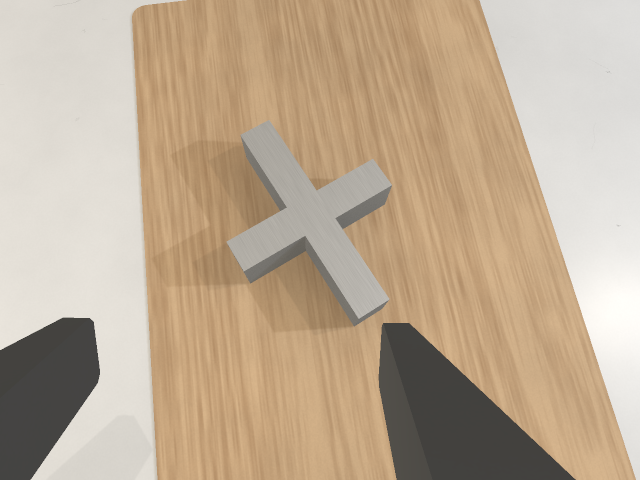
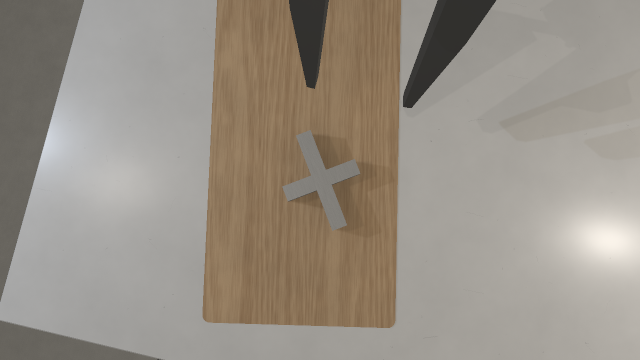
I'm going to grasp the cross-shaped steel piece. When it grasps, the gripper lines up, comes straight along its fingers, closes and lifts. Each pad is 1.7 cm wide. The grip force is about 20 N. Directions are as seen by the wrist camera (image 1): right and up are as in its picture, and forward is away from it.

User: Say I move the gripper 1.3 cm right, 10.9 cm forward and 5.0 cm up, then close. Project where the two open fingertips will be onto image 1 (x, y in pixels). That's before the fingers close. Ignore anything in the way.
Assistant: (233, 187) and (380, 190)

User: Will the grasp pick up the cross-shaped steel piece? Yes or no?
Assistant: No

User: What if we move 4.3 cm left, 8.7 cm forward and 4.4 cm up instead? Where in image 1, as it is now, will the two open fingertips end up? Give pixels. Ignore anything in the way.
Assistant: (89, 196) and (251, 199)

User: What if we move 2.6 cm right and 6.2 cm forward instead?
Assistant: (243, 310) and (429, 313)
